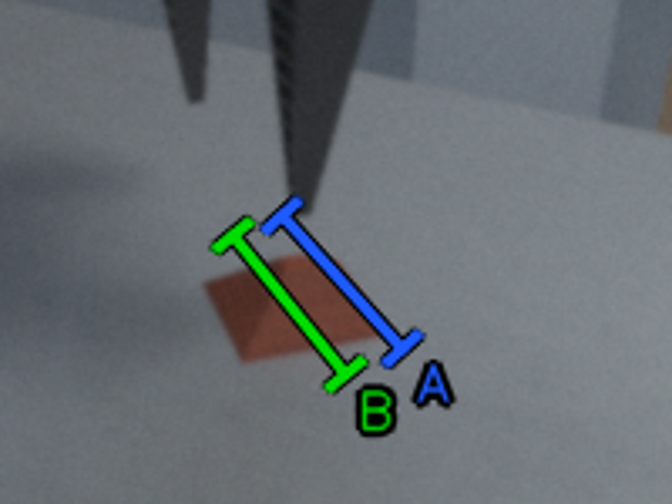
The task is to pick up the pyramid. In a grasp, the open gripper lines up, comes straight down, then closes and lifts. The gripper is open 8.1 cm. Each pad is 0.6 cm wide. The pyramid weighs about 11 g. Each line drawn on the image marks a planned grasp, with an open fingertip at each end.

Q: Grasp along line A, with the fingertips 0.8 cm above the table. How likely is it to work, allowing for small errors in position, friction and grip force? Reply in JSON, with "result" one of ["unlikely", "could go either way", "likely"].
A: {"result": "unlikely"}
